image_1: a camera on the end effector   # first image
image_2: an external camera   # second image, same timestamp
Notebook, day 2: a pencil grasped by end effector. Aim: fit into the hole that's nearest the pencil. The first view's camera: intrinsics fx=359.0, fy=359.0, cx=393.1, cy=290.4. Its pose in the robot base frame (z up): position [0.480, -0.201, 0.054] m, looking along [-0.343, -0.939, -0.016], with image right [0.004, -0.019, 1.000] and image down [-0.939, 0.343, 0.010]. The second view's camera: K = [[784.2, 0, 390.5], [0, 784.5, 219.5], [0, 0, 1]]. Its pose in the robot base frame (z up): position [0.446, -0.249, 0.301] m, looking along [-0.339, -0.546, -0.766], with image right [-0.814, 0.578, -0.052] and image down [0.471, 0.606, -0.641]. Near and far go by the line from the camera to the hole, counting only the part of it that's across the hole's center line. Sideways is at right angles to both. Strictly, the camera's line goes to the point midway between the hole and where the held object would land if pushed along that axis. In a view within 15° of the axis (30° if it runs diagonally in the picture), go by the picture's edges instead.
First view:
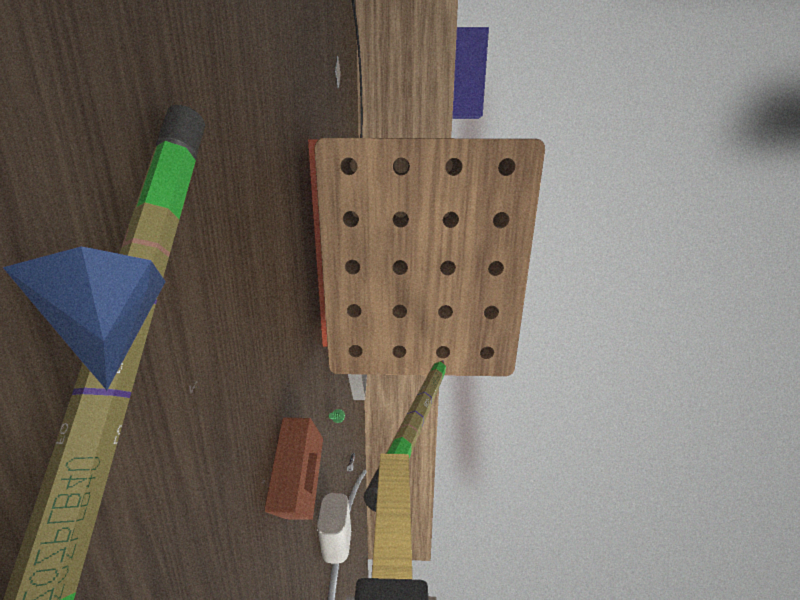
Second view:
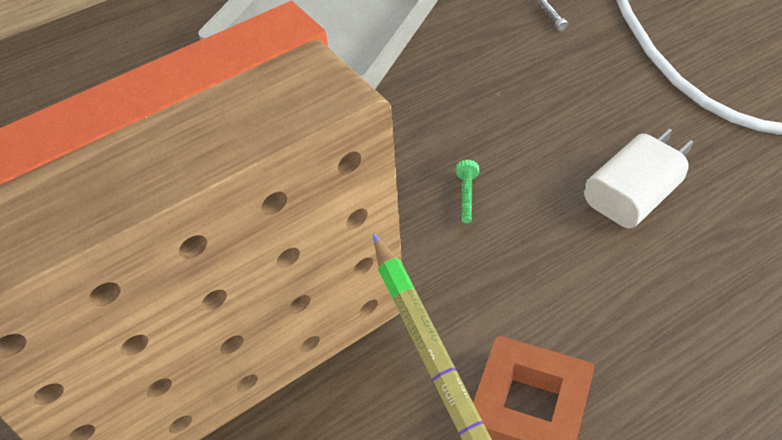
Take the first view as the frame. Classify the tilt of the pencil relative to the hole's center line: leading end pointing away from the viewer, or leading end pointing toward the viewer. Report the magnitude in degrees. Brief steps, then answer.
Leading end at (442, 360)
50 mm back along its center line: (426, 395)
If it were straight, that would be at (453, 411)
The difference has a component of 18.1 px toward the viewer
At about 1.62 px/mm, that's 18.1 / 1.62 = 11.2 mm
Its rear end leans asin(11.2 / 50) = 13° that way, so its leading end points away from the viewer
Answer: 13 deg away

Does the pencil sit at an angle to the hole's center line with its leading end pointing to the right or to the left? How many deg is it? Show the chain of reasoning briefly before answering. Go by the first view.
Leading end at (442, 360)
50 mm back along its center line: (426, 395)
If it were straight, that would be at (453, 411)
The difference has a component of 22.8 px to the left
At about 1.95 px/mm, that's 22.8 / 1.95 = 11.7 mm
Its rear end leans asin(11.7 / 50) = 14° that way, so its leading end points to the right
Answer: 14 deg right

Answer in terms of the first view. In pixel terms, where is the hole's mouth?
(443, 352)

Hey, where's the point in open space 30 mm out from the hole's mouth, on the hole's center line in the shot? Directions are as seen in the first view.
(448, 377)

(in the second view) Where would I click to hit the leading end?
(373, 234)

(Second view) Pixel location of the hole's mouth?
(356, 219)

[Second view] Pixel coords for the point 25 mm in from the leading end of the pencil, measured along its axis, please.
(403, 294)

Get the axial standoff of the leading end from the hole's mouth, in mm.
8.9

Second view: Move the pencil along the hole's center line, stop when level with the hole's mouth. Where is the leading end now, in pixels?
(359, 219)

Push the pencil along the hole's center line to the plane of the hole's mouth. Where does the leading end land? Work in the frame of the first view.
(441, 353)

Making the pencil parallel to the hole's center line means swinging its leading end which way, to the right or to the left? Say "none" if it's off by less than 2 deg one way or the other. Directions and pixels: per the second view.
Left

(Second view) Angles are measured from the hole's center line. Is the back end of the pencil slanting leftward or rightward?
It slants leftward.

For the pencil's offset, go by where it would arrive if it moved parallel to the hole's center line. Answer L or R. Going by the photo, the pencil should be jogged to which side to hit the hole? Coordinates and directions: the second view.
L

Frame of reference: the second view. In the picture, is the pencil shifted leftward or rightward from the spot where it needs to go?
It's shifted rightward.
